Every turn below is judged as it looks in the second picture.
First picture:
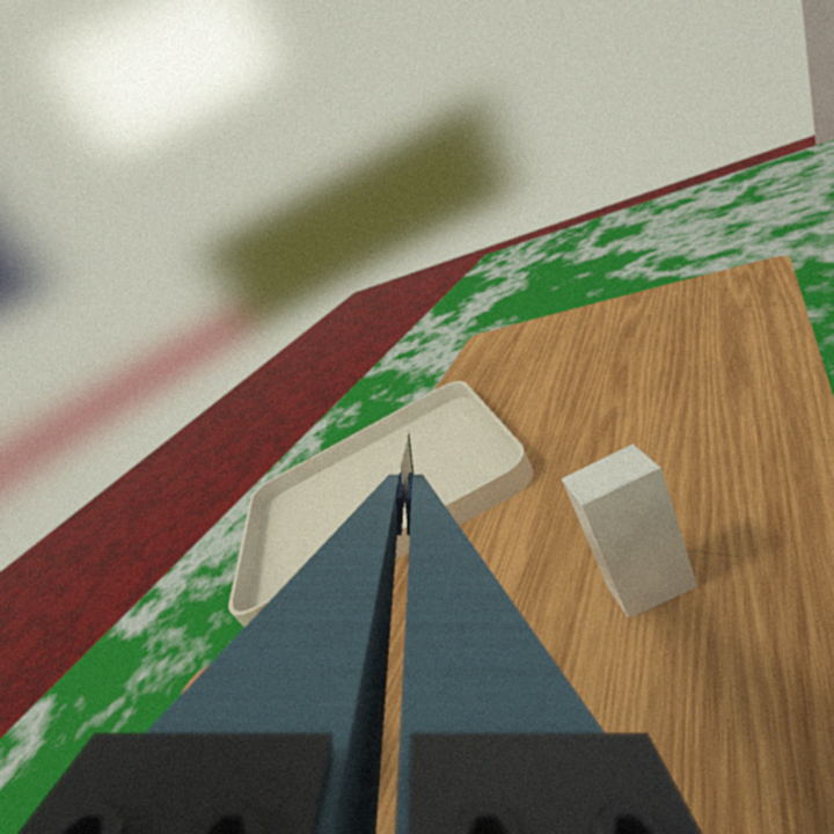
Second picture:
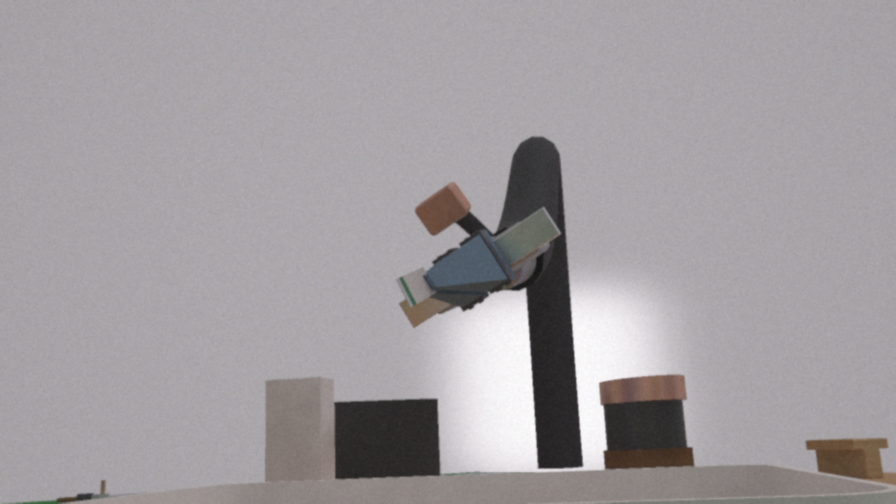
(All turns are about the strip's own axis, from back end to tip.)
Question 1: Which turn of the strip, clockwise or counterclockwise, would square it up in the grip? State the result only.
Counterclockwise
